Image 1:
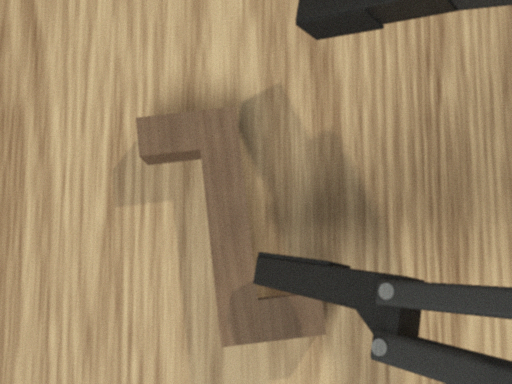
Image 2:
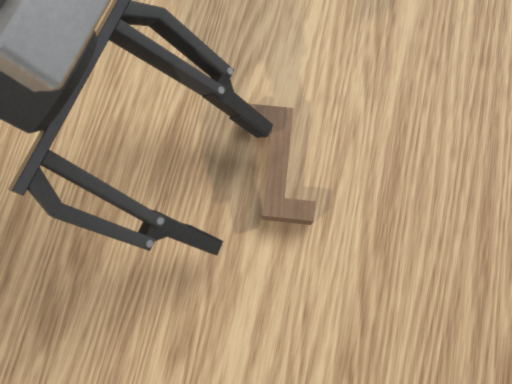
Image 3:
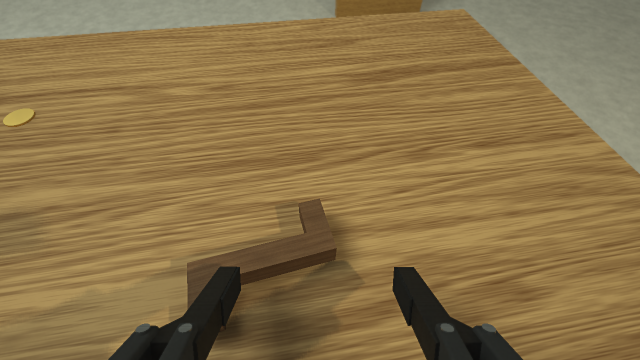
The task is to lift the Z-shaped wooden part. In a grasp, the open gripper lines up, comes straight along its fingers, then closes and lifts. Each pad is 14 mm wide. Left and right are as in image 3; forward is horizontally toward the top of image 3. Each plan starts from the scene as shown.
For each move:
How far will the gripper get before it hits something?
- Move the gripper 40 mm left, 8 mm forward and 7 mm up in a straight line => All the way
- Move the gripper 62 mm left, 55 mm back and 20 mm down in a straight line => About 15 mm
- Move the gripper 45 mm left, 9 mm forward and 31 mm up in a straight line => All the way
